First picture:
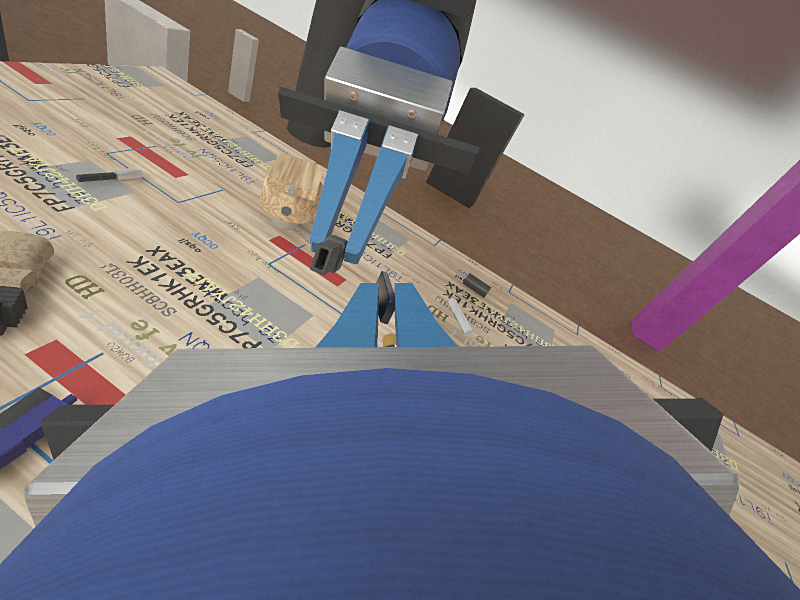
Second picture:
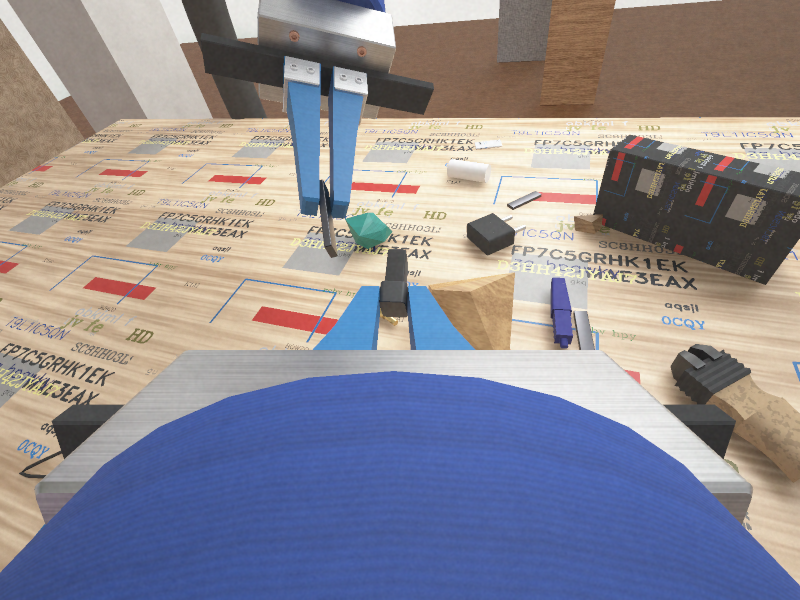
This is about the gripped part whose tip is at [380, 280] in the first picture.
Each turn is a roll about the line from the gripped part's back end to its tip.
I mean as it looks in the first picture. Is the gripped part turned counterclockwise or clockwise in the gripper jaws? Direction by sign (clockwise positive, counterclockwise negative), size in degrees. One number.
26
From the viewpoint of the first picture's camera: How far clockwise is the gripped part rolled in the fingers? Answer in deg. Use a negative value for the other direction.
26
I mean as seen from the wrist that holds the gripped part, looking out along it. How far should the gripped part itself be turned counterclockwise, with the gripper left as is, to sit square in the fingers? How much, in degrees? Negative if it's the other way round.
26
